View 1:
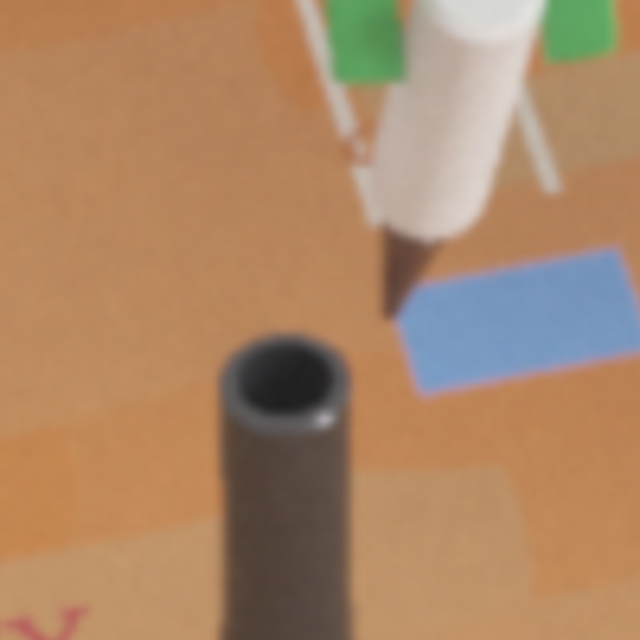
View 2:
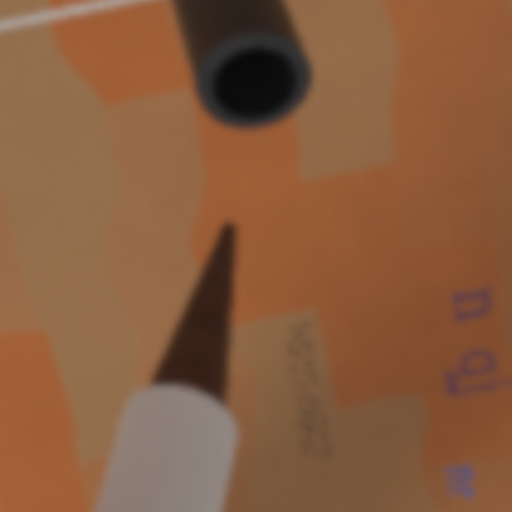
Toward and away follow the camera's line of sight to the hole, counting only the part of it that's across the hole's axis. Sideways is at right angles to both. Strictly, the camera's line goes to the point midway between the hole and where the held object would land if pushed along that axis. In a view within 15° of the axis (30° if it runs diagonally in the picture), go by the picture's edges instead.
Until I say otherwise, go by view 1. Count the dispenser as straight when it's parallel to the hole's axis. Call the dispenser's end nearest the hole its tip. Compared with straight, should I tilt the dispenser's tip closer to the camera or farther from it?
Closer to the camera.

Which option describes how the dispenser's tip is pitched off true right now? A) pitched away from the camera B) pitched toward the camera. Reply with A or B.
A

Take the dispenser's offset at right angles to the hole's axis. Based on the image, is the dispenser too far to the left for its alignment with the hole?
No

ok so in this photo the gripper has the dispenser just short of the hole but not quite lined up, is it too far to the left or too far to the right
too far to the right

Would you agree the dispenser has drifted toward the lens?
Yes

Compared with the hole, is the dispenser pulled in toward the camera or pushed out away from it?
Pulled in

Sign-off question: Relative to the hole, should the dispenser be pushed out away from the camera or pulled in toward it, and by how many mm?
Out away from the camera, 4 mm

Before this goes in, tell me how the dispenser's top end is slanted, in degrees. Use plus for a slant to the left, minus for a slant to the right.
-6°

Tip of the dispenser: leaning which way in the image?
Left

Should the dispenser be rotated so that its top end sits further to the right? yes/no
no
